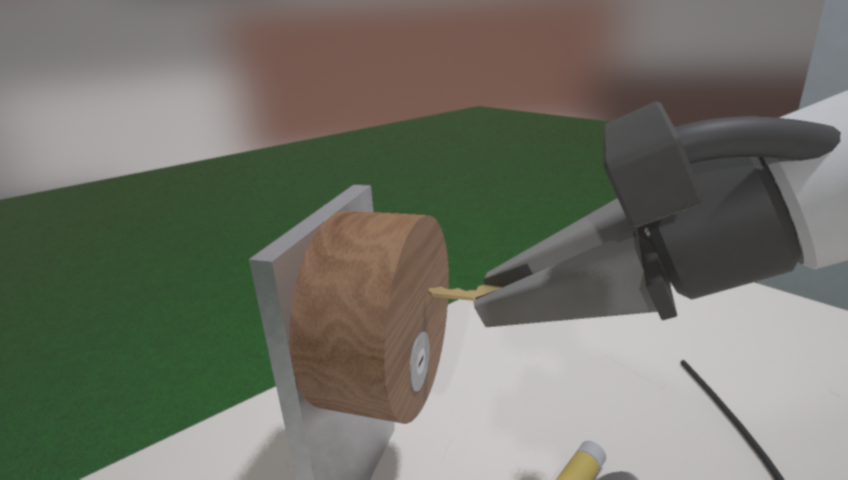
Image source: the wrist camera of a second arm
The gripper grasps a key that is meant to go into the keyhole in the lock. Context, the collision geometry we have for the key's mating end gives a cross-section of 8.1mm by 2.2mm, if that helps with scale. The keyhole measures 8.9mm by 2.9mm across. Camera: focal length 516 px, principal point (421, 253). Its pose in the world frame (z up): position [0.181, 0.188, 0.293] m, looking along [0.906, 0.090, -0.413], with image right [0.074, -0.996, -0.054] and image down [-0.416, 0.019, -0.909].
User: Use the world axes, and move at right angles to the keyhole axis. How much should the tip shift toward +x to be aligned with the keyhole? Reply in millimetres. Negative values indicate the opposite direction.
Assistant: -17
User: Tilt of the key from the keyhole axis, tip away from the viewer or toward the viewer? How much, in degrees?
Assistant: 0.0 deg
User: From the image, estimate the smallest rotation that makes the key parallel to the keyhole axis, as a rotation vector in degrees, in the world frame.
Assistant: [0, 0, 0]
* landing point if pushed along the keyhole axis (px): (426, 290)
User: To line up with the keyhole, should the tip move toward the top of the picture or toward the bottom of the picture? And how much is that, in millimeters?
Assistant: 38 mm down
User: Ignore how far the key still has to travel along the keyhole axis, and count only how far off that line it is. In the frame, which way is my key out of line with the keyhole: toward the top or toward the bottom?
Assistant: top
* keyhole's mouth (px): (420, 361)
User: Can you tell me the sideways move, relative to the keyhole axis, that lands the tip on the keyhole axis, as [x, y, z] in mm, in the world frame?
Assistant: [-16.7, 3.9, -34.8]
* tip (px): (429, 290)
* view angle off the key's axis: 74.1 deg
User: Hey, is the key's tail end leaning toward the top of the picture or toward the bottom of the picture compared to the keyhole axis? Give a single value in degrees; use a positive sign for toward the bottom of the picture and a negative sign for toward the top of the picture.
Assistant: 0.0
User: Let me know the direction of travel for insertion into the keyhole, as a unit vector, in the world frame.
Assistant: [0.23, 0.97, 0.00]
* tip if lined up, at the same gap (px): (423, 361)
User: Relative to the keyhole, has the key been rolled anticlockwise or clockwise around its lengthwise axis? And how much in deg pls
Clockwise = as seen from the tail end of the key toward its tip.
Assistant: Unclear from this view: somewhere between 8.0 deg clockwise and 23.0 deg anticlockwise. I'd look again from closer, or from another side.
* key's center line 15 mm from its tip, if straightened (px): (455, 293)
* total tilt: 0.0 deg
